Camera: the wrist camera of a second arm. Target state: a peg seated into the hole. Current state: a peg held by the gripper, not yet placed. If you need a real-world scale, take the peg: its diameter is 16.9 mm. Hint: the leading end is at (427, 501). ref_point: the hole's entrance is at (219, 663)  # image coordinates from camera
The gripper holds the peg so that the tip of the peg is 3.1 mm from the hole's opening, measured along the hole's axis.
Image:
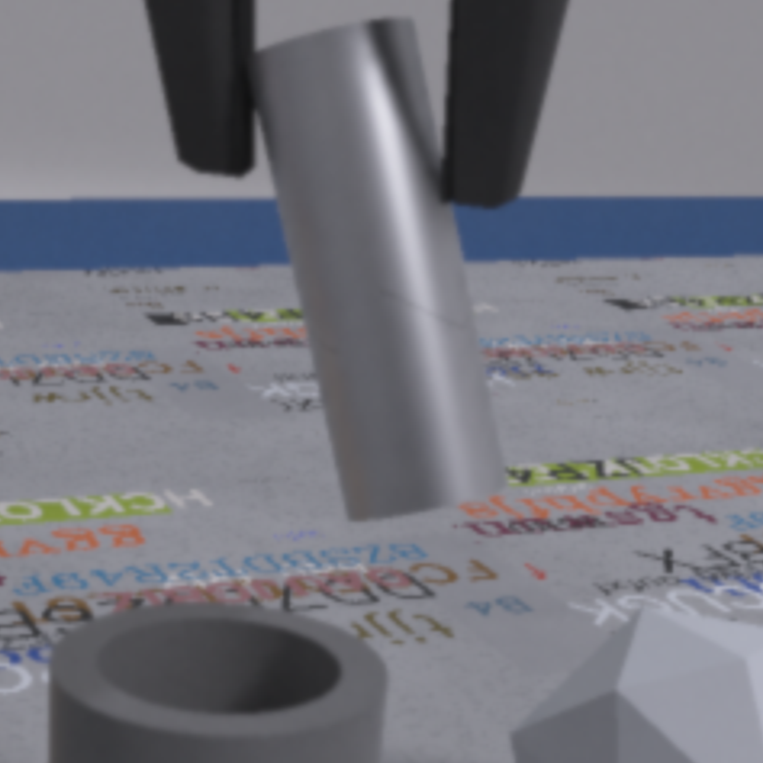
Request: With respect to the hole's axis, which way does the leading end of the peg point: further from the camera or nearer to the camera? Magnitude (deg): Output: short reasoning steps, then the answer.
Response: If it were straight, the peg would be seen about 72° from end-on
It's seen about 84° from end-on
Its tail end leans 84 - 72 = 12° further from the camera, so its leading end points nearer to the camera
Final answer: Nearer, 12°
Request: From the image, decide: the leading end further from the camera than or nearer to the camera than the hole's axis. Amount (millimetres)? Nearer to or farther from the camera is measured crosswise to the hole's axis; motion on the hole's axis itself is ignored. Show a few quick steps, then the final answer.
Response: Leading end at (427, 501), hole at (219, 663)
Gap along the axis ≈ 3.1 mm
Pushed straight in, it lands at (424, 530)
Its miss has a component of 147.3 px further from the camera
Scale that way ≈ 3.74 px/mm
Offset = 147.3 / 3.74 = 39.4 mm
Final answer: Further, 39.4 mm
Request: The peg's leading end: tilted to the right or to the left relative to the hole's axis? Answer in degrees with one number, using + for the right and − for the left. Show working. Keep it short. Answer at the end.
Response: Leading end at (427, 501)
30 mm back along its center line: (365, 208)
If it were straight, that would be at (456, 205)
The difference has a component of 88.7 px to the left
At about 10.18 px/mm, that's 88.7 / 10.18 = 8.7 mm
Its tail end leans asin(8.7 / 30) = 17° that way, so its leading end points to the right
Final answer: 17
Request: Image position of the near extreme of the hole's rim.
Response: (209, 714)
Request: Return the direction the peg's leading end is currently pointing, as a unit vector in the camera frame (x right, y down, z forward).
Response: [0.22, 0.96, 0.19]
